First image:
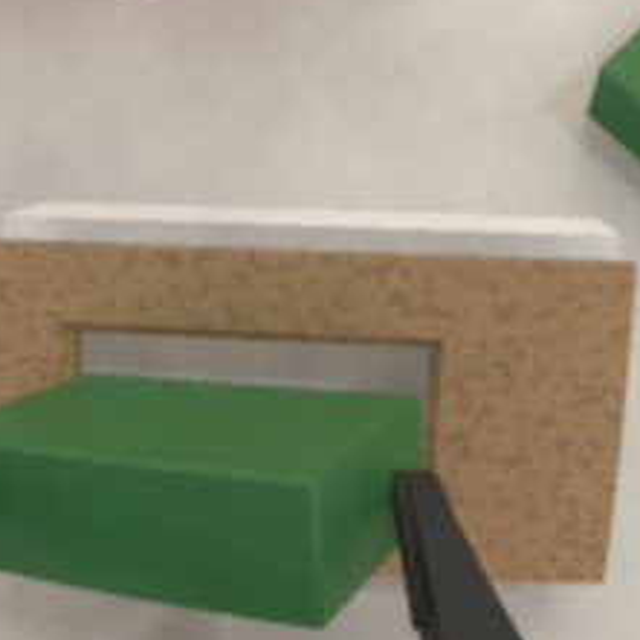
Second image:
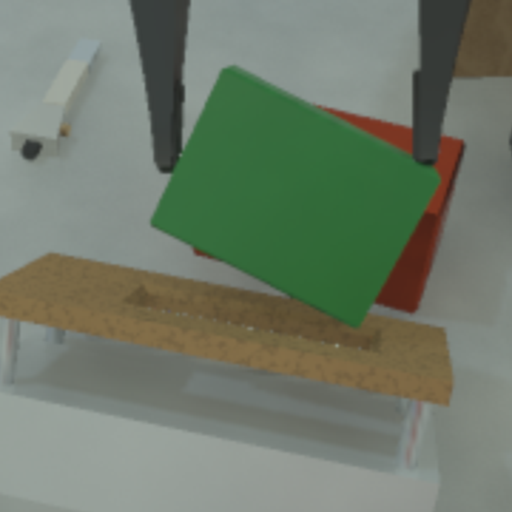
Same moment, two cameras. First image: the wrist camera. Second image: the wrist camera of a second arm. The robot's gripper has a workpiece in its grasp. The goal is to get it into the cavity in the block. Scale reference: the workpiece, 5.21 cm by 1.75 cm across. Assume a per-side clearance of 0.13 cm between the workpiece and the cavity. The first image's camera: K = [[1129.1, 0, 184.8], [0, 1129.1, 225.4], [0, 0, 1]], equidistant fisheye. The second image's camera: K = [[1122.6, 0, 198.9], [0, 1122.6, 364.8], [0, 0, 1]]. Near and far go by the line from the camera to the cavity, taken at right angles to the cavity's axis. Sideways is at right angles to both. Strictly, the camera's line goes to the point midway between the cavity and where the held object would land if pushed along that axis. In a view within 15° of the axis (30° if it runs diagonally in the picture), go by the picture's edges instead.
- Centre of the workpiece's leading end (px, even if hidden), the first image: (247, 441)
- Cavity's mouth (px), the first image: (245, 407)
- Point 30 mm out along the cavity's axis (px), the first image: (212, 472)
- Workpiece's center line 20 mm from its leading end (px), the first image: (181, 482)
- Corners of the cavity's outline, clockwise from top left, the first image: (71, 333), (430, 350), (422, 479), (72, 456)
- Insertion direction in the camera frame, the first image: [0.19, -0.12, 0.97]
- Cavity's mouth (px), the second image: (254, 316)
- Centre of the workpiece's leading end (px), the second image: (255, 270)
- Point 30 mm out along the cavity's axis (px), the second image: (277, 186)
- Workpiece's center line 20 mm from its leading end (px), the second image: (295, 192)
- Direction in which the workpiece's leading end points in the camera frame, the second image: [-0.43, 0.85, 0.31]
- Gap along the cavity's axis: 10 mm
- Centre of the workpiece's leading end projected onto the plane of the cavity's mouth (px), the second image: (248, 312)
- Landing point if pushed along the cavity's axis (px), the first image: (256, 421)
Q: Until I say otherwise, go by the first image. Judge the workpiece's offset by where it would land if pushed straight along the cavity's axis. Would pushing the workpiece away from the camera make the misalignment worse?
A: Yes
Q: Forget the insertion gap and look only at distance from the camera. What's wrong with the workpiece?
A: Too far from the camera.
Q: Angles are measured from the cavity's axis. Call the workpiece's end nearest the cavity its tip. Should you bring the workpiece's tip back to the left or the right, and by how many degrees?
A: The left, 15.8°
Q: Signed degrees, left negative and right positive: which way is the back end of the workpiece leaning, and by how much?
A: -15.8°
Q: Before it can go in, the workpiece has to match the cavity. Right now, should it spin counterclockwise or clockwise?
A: clockwise
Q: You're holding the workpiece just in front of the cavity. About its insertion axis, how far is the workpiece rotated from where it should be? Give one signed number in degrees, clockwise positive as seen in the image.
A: -3.7°
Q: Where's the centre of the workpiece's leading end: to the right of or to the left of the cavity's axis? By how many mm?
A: 2 mm right
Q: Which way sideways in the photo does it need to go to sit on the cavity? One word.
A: left
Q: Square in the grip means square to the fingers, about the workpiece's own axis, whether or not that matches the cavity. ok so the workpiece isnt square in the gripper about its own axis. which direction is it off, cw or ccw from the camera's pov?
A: ccw
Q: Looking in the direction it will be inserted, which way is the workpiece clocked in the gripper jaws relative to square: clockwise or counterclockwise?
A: Counterclockwise
